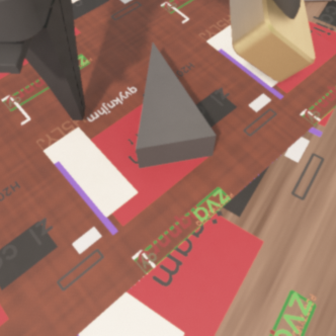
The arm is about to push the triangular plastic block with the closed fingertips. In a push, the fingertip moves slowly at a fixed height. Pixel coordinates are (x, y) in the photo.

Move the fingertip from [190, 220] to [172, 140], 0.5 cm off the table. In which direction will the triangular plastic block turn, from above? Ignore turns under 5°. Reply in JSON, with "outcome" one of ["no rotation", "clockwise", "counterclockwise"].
{"outcome": "no rotation"}
